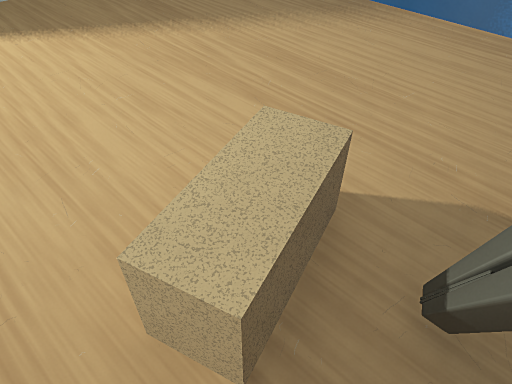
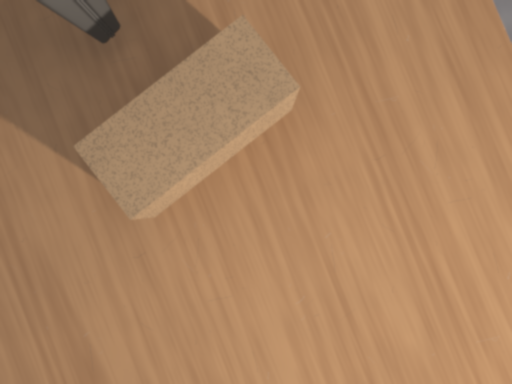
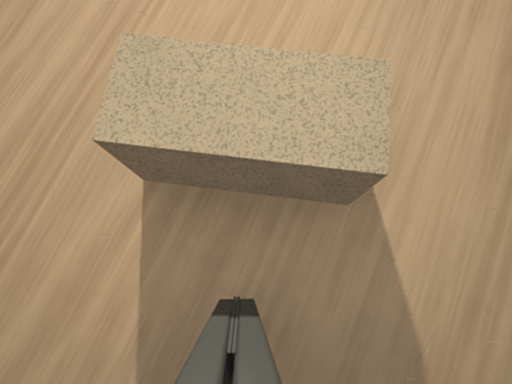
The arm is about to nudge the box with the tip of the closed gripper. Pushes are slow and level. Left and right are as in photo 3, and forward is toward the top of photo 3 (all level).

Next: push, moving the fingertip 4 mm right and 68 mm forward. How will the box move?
It slides along with almost no turn.

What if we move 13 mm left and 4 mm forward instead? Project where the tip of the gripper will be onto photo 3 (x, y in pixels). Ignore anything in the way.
[207, 300]
